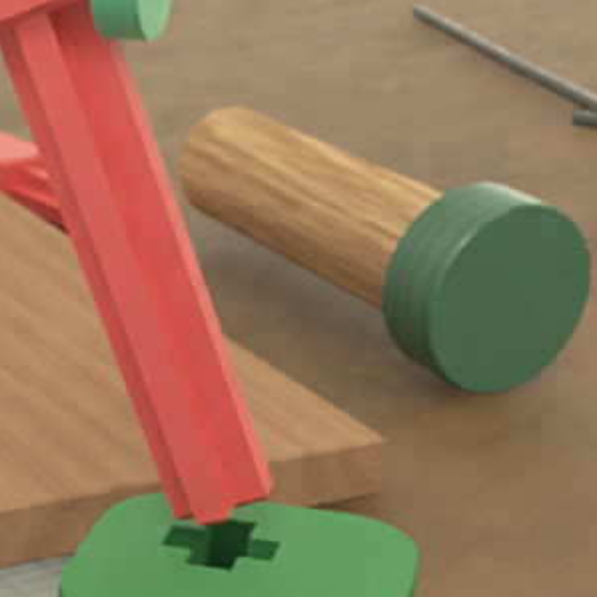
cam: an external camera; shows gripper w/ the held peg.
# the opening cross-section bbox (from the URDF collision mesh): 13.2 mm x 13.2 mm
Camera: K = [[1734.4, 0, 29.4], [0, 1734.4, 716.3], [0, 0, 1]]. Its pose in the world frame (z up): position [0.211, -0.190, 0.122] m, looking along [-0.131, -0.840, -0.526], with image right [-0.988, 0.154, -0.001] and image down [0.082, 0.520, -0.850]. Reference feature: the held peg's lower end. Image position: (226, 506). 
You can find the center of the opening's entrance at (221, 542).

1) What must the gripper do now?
Swing the held peg's tail end 22° to the right and 4° toward the viewer, pivoting on its tip. Shift the held peg 1.6 mm toward the viewer. Then push it straight in.
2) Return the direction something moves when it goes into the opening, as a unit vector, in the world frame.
[0.00, 0.00, -1.00]
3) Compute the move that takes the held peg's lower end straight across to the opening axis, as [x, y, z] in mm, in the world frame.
[0.8, 1.5, 0.0]
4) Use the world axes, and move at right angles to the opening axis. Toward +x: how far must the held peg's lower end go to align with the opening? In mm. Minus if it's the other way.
0.8
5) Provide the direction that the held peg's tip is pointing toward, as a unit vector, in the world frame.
[-0.34, 0.16, -0.93]
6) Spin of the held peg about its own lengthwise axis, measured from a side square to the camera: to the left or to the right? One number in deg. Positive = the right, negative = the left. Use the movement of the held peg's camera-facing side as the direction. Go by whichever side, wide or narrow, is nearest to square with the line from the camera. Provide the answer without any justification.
-20
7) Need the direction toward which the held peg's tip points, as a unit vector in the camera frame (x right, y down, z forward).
[0.36, 0.84, 0.40]
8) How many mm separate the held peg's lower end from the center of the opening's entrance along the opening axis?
3.9 mm
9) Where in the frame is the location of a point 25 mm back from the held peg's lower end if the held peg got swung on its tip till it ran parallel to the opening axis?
(239, 300)
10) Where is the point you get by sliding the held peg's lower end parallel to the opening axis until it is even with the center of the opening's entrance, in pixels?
(224, 536)
